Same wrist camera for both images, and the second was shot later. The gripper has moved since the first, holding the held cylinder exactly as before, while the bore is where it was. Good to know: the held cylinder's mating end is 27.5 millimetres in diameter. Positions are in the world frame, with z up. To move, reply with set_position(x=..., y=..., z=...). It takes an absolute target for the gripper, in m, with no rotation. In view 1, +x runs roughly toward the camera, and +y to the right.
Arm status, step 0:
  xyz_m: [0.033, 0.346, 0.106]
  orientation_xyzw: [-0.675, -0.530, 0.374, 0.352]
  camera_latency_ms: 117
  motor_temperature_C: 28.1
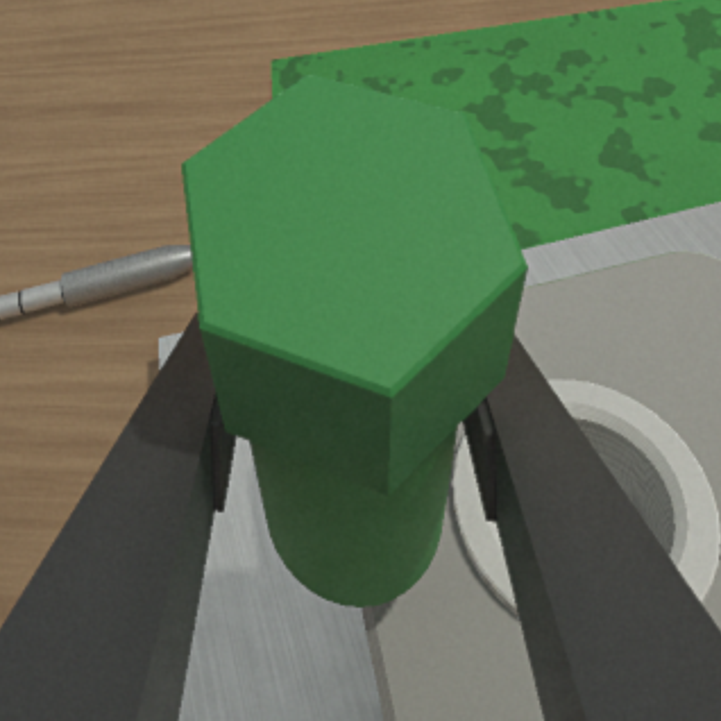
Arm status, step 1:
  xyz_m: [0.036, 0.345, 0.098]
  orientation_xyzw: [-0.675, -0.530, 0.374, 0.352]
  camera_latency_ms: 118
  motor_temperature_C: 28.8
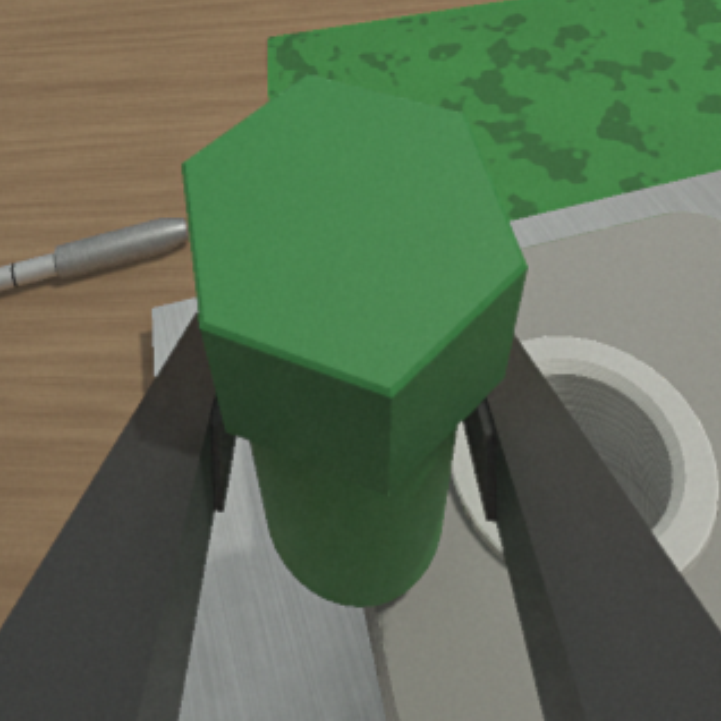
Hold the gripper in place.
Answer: set_position(x=0.036, y=0.345, z=0.098)
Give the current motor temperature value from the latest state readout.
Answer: 28.8 C
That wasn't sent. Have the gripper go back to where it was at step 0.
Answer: set_position(x=0.033, y=0.346, z=0.106)
